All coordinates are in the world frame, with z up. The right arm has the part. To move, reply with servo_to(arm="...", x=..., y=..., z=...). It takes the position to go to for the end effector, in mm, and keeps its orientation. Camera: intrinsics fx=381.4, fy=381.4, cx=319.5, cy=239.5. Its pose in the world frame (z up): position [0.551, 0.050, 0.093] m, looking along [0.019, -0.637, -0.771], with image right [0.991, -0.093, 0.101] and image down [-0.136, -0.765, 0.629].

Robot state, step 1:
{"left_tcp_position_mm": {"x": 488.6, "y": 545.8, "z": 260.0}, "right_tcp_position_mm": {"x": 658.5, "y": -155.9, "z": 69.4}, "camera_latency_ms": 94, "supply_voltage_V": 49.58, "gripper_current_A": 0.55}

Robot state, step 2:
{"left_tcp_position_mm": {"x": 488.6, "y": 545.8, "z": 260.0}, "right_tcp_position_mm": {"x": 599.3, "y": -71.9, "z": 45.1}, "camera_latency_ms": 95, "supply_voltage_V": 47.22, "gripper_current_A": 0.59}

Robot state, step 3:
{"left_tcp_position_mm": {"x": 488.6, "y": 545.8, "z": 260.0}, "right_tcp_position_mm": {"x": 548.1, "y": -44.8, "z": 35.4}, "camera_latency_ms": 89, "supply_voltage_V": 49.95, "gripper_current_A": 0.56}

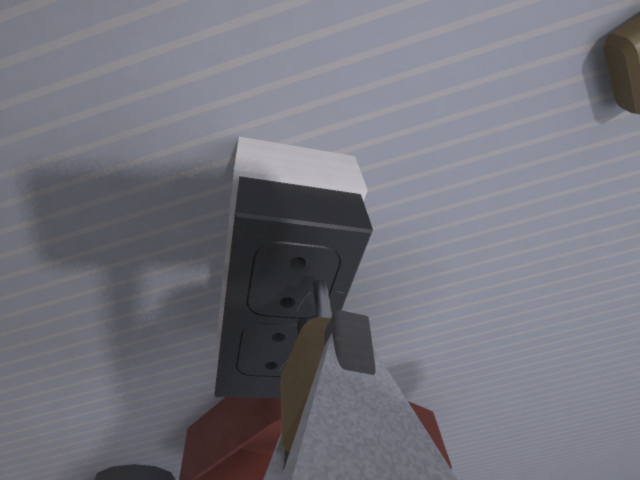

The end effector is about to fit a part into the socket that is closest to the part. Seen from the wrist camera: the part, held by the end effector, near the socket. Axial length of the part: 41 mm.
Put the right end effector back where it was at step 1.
servo_to(arm="right", x=658.5, y=-155.9, z=69.4)

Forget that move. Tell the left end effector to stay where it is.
servo_to(arm="left", x=488.6, y=545.8, z=260.0)

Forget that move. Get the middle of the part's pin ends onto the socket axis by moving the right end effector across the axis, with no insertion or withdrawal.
servo_to(arm="right", x=542.6, y=-43.1, z=35.4)
